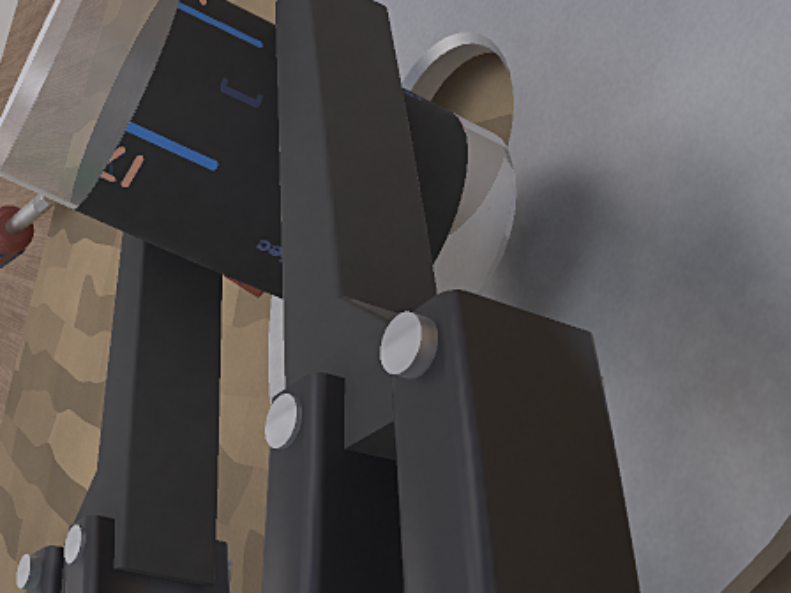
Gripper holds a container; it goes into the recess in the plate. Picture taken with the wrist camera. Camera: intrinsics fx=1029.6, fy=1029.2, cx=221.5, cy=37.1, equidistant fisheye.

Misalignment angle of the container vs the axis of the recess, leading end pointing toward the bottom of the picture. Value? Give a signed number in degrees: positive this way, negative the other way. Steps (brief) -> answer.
Leading end at [454, 243]
50 mm back along its center line: [108, 85]
If it were straight, that would be at [102, 143]
The difference has a component of 55.0 px toward the top of the picture
At about 8.66 px/mm, that's 55.0 / 8.66 = 6.4 mm
Its back end leans asin(6.4 / 50) = 7° that way, so its leading end points toward the bottom of the picture
So: 7
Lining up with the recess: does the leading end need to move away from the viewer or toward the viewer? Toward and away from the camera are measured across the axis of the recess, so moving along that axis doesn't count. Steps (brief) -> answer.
Leading end at [454, 243], recess at [439, 136]
Gap along the axis ≈ 9.9 mm
Pushed straight in, it lands at [509, 257]
Its miss has a component of 102.1 px toward the viewer
Scale that way ≈ 4.08 px/mm
Offset = 102.1 / 4.08 = 25.0 mm
So: Away
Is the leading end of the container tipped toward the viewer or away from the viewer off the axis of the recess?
Toward
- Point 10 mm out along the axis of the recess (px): [388, 119]
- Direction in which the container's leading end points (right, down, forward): [0.88, 0.43, 0.18]
